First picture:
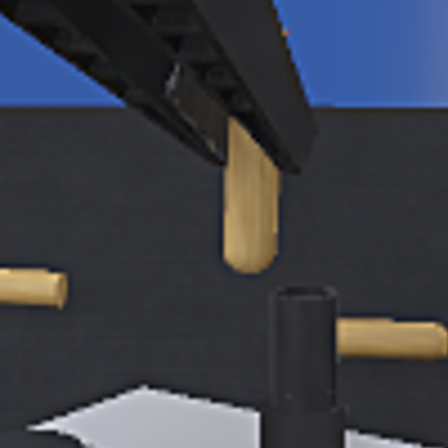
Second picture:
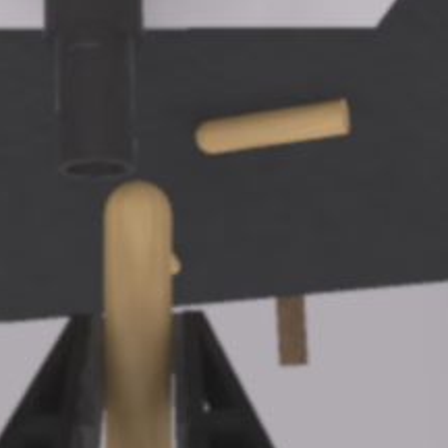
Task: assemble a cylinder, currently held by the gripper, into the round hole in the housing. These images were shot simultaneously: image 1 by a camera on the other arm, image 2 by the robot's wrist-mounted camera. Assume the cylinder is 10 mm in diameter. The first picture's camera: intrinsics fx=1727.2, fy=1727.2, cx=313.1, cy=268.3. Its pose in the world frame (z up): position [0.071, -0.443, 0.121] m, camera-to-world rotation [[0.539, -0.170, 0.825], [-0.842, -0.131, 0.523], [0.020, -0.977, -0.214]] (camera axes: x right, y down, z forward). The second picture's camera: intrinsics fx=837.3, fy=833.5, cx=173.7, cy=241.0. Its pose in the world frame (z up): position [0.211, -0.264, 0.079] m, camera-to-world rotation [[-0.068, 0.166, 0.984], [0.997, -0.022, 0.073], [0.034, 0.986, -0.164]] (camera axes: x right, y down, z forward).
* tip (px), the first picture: [248, 272]
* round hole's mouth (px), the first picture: [305, 292]
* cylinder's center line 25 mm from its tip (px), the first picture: [255, 142]
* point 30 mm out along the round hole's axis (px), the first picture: [308, 138]
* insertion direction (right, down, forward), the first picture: [-0.02, 0.98, 0.21]
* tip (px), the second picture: [138, 182]
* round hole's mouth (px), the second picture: [96, 169]
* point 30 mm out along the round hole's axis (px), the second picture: [100, 352]
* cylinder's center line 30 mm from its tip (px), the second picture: [138, 380]
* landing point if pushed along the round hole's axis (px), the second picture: [137, 152]
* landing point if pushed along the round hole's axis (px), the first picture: [247, 297]

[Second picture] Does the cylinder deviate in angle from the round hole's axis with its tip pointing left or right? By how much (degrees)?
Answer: right, 1°

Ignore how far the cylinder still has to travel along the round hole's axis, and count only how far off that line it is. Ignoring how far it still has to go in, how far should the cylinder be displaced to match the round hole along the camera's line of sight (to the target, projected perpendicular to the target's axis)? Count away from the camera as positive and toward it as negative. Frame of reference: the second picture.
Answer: +10.2 mm

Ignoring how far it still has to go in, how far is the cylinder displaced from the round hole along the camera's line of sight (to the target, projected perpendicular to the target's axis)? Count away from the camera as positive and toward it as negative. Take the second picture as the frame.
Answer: -10.2 mm

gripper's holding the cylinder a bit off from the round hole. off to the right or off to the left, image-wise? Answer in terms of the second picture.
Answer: to the right

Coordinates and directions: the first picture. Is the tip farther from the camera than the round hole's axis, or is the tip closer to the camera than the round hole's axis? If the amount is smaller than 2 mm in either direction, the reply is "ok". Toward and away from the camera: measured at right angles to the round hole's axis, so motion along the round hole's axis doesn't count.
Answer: closer

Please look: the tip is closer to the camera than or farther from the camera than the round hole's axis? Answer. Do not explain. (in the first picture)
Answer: closer
